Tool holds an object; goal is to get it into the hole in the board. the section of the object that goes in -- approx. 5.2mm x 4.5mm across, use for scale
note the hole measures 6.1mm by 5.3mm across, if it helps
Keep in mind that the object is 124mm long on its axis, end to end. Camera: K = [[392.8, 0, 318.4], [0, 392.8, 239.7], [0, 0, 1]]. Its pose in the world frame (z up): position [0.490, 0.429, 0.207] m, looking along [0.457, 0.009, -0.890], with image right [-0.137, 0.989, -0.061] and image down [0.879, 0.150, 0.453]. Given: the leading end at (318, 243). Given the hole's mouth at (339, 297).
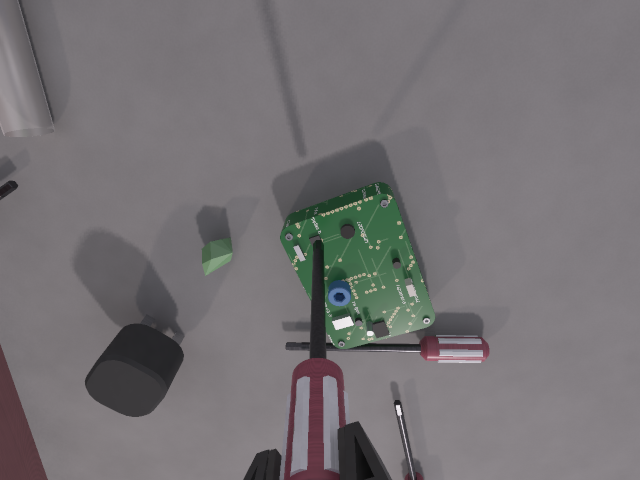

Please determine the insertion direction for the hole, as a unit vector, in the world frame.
[0.00, 0.00, -1.00]
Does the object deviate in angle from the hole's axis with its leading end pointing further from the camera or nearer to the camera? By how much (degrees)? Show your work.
If it were straight, the object would be seen about 28° from end-on
It's seen about 26° from end-on
Its tail end leans 28 - 26 = 2° nearer to the camera, so its leading end points further from the camera
=> 2 degrees further
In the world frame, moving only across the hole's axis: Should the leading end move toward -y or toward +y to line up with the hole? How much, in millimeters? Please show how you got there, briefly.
Move to the right ≈ 12.5 mm, along [-0.09, 1.00, 0.00]
Move further from the camera ≈ 33.6 mm, along [1.00, 0.09, 0.00]
y: 12.5 × 1.0 + 33.6 × 0.09 = 15.5 mm
=> 15.5 mm +y
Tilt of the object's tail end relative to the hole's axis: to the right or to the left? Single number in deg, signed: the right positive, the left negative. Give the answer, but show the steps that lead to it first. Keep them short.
Leading end at (318, 243)
50 mm back along its center line: (318, 303)
If it were straight, that would be at (310, 305)
The difference has a component of 7.8 px to the right
At about 2.69 px/mm, that's 7.8 / 2.69 = 2.9 mm
Its tail end leans asin(2.9 / 50) = 3° that way, so its leading end points to the left
=> +3
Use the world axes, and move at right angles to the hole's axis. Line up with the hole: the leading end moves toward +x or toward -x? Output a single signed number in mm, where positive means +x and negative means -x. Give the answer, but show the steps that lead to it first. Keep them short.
Move to the right ≈ 12.5 mm, along [-0.09, 1.00, 0.00]
Move further from the camera ≈ 33.6 mm, along [1.00, 0.09, 0.00]
x: 12.5 × -0.09 + 33.6 × 1.0 = 32.5 mm
=> +32.5
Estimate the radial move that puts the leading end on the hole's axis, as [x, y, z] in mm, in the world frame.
[32.4, 15.5, 0.0]
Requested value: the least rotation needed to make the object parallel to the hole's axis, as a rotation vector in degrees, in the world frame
[3, 2, 0]
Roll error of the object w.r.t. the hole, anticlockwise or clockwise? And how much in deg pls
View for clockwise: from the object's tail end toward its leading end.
Unclear from this view: somewhere between 6 degrees clockwise and 24 degrees anticlockwise. A closer look or another angle would help.
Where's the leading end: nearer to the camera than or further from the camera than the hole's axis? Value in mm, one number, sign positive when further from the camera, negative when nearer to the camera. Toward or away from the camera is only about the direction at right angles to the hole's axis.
-33.6
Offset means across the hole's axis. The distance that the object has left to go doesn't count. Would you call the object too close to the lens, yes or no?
Yes
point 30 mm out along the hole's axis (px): (338, 334)
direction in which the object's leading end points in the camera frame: [0.00, -0.43, 0.90]
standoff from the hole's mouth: 4.6 mm
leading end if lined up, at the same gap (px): (339, 302)
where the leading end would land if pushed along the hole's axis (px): (319, 239)
